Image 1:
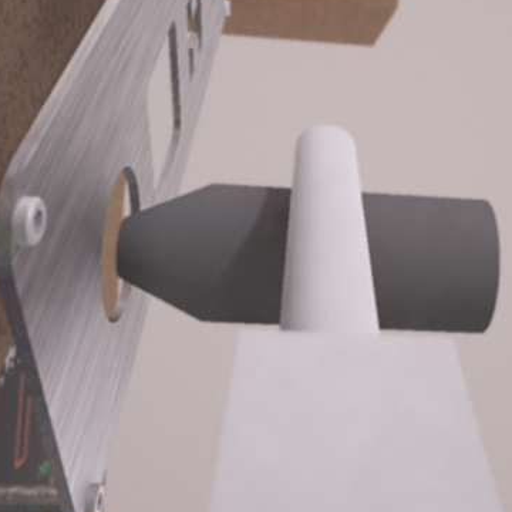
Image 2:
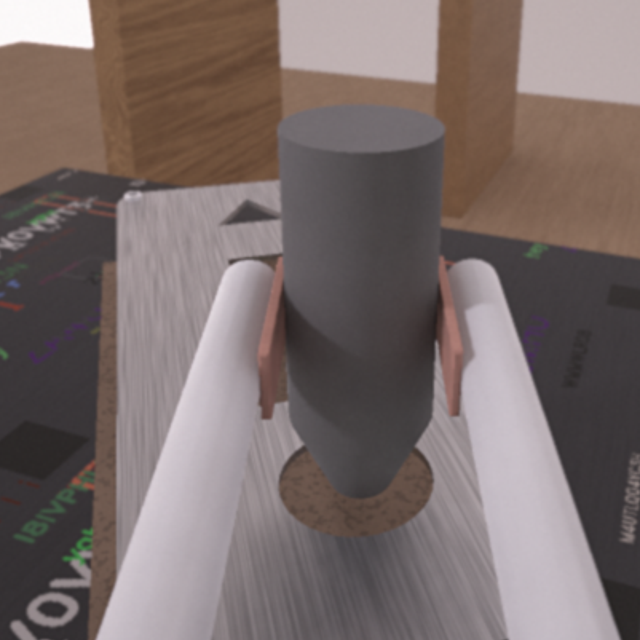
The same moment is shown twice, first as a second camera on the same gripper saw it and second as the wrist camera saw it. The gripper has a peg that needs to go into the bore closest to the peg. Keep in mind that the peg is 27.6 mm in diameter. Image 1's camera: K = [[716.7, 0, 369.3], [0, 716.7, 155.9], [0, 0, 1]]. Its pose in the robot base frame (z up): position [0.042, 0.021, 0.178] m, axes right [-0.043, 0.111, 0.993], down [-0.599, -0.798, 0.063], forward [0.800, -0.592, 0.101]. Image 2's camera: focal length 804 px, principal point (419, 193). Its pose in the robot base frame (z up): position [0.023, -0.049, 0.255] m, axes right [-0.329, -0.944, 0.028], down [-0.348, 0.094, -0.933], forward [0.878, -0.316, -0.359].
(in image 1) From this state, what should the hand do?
It's lined up and straight, so push it straight in.

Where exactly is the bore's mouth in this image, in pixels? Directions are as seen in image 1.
(122, 243)

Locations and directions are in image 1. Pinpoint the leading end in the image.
(123, 247)

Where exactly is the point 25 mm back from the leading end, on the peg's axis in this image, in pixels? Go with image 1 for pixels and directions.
(250, 253)

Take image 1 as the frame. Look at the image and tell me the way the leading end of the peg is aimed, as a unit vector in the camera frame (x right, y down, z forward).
[-0.99, -0.07, -0.10]

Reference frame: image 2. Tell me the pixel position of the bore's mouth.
(356, 478)

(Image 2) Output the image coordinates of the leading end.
(361, 476)

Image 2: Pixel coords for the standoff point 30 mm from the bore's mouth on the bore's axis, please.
(356, 348)

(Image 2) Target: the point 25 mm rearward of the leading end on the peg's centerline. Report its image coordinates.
(361, 369)

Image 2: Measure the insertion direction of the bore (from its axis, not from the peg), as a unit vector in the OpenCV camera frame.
[-0.03, 0.93, 0.36]

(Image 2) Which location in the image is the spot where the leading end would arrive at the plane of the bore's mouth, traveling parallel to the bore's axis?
(361, 477)

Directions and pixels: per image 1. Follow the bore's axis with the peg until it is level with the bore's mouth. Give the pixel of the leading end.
(122, 247)
